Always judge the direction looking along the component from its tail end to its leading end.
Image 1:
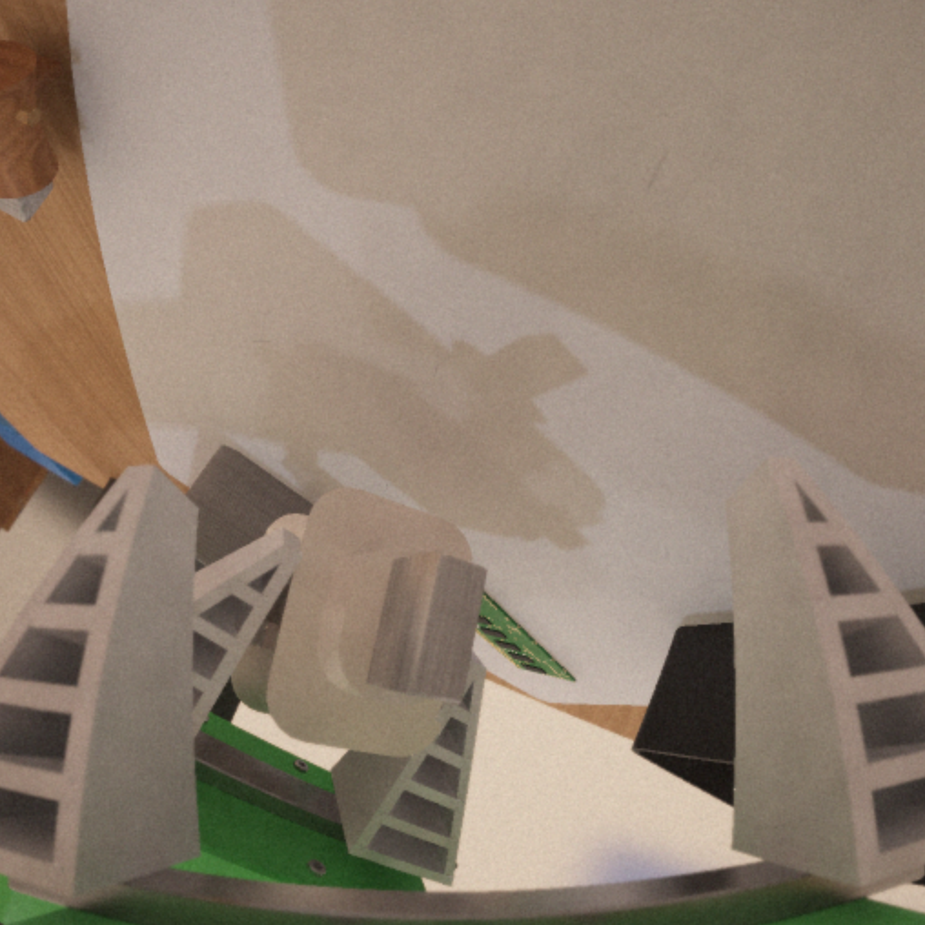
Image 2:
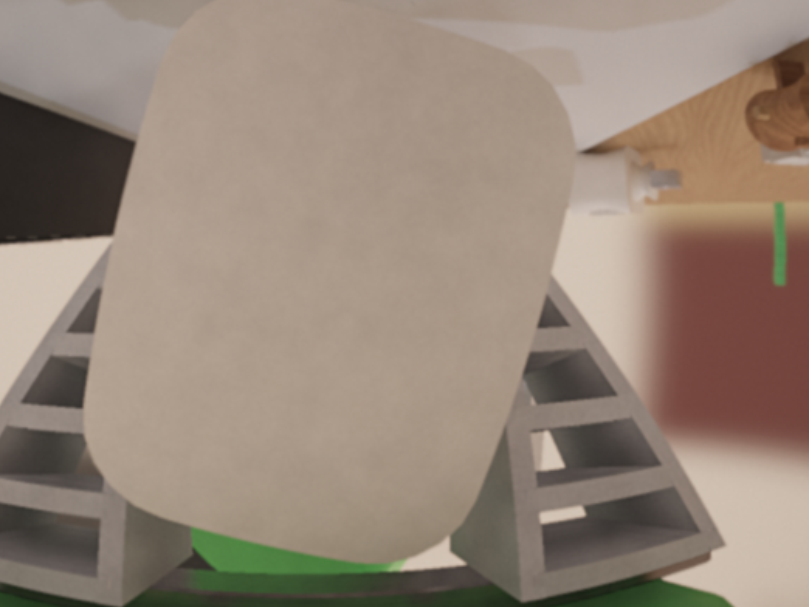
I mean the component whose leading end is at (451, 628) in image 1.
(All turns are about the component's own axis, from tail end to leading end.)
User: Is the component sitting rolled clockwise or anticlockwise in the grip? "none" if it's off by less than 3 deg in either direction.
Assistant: Clockwise

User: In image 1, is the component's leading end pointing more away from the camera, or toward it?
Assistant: Toward
